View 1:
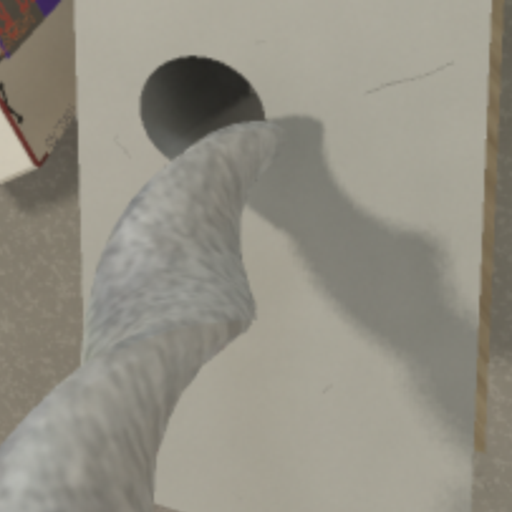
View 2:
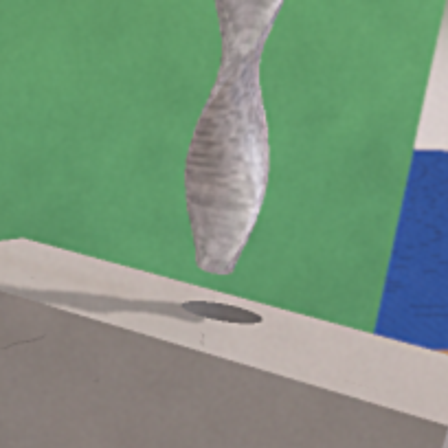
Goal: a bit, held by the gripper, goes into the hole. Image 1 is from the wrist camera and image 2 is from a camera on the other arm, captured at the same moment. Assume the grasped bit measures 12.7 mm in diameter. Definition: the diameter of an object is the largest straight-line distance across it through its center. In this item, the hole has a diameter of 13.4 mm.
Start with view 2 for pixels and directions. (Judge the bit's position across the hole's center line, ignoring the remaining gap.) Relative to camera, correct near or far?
Far

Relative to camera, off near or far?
Near

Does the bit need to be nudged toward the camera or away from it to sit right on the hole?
Away from it

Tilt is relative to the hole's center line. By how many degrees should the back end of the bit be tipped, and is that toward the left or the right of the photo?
4.1°, toward the right.

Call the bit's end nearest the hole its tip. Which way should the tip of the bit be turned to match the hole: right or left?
Left

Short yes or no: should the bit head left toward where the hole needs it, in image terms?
No

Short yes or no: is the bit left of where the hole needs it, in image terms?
Yes
